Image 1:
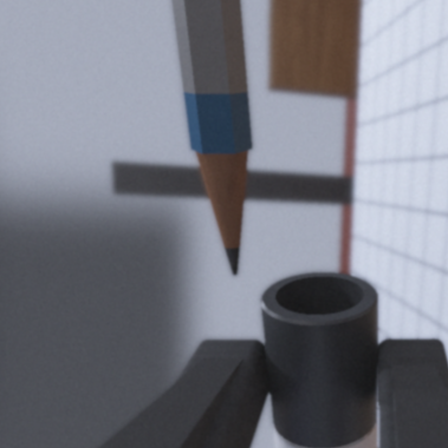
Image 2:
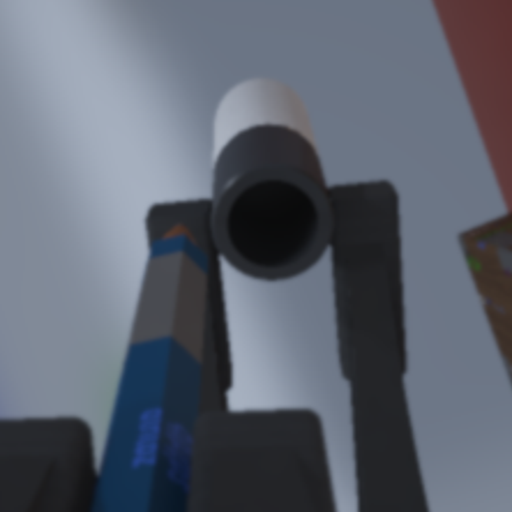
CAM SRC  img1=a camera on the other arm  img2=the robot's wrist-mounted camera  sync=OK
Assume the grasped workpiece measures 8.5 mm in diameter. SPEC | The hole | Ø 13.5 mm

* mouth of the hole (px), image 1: (319, 294)
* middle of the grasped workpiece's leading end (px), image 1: (235, 274)
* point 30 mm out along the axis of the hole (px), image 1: (310, 81)
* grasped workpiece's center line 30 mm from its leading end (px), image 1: (212, 59)
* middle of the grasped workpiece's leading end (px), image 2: (181, 225)
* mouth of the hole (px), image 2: (272, 224)
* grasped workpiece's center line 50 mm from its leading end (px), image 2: (162, 357)
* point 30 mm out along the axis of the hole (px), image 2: (281, 305)
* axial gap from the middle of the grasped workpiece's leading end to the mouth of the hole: 0.002 m
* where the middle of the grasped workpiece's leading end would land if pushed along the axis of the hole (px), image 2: (182, 220)
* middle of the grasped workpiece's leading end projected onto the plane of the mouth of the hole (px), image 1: (236, 287)
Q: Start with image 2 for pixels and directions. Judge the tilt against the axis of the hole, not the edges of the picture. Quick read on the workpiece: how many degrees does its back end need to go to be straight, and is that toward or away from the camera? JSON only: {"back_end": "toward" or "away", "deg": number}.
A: {"back_end": "away", "deg": 3}
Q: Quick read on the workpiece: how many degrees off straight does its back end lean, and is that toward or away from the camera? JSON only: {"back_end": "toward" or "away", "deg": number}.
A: {"back_end": "toward", "deg": 3}
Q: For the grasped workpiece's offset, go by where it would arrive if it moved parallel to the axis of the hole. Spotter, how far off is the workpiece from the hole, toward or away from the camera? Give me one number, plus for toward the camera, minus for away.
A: +1 mm
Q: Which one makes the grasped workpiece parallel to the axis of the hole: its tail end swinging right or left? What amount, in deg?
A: 0 deg
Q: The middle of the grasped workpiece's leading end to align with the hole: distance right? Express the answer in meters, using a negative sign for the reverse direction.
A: 0.013
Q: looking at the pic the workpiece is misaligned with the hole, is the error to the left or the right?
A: to the left
